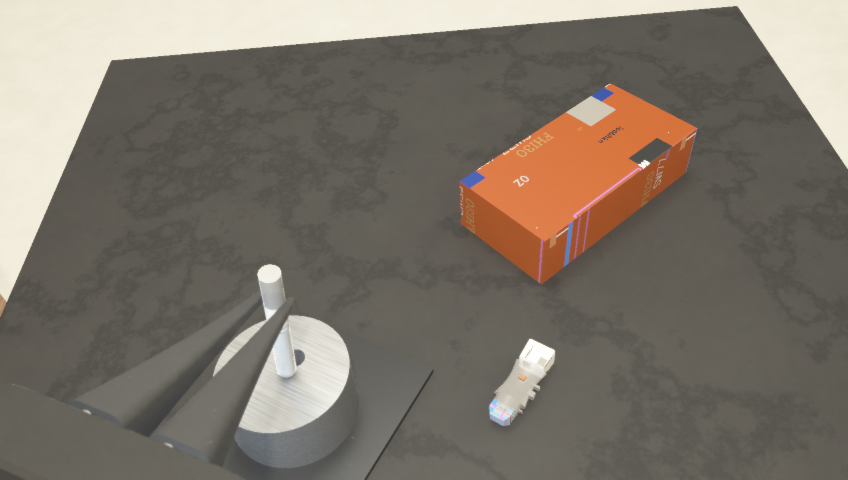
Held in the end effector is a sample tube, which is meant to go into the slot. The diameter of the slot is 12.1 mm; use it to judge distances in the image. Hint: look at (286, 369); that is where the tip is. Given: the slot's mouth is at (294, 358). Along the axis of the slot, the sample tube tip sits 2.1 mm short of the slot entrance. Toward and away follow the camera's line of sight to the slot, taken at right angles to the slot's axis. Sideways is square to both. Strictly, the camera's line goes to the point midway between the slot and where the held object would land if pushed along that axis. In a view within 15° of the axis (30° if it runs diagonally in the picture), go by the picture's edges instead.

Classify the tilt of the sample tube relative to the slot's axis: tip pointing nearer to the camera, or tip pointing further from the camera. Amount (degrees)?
5° further
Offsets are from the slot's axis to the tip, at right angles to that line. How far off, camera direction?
7.2 mm too close to the camera.
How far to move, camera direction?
7.2 mm away from the camera.
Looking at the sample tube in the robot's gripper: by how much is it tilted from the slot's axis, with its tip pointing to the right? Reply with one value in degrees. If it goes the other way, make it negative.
-5
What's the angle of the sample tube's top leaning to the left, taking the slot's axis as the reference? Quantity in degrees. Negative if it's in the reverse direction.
-5
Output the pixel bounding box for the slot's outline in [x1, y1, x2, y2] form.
[283, 349, 305, 367]
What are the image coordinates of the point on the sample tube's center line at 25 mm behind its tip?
(282, 345)
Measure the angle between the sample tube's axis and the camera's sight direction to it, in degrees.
31
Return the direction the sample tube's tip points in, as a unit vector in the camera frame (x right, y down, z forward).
[-0.05, 0.65, 0.76]
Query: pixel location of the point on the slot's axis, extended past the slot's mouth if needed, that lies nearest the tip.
(293, 356)
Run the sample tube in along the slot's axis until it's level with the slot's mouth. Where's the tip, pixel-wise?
(287, 371)
